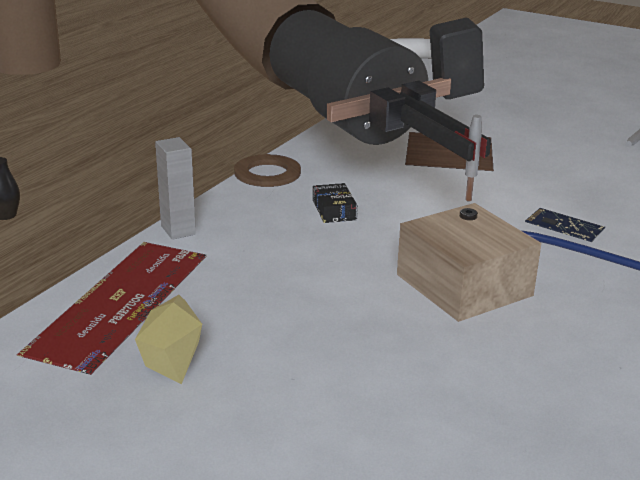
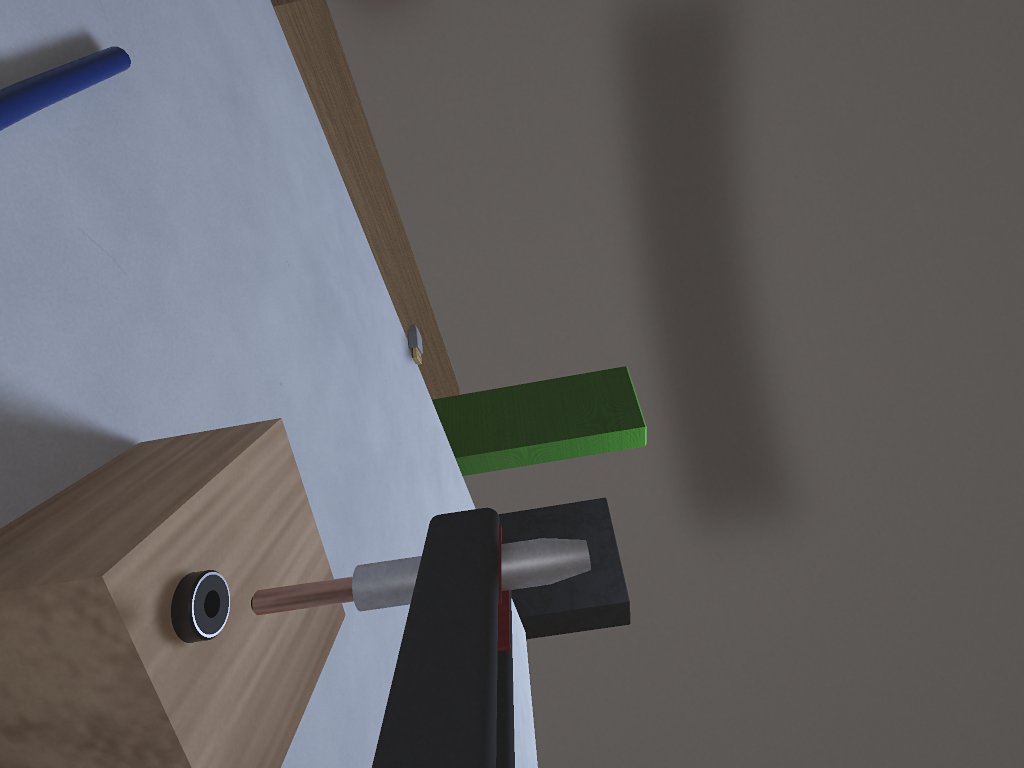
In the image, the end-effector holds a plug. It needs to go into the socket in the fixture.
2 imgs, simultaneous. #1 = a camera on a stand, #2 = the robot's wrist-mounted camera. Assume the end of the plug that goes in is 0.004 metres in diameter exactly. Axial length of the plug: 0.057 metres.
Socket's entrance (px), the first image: [468, 211]
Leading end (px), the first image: [468, 200]
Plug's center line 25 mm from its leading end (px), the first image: [472, 164]
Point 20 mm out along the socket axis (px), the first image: [471, 182]
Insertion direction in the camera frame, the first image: [-0.02, 0.88, 0.48]
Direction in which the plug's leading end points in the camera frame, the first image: [-0.01, 0.86, 0.51]
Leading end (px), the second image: [255, 603]
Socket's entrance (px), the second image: [212, 603]
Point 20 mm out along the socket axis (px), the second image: [325, 586]
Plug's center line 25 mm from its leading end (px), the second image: [400, 582]
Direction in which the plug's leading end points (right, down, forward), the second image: [-0.99, 0.15, 0.03]
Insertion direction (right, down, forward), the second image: [-0.98, 0.17, 0.06]
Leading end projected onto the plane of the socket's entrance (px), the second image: [211, 609]
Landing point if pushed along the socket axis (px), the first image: [467, 211]
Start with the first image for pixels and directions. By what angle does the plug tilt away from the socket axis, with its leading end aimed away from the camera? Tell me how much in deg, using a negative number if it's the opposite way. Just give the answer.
+2
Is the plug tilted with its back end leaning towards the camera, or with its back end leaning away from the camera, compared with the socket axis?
Towards
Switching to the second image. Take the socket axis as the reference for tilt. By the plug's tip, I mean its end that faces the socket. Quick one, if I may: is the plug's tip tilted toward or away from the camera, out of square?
Toward
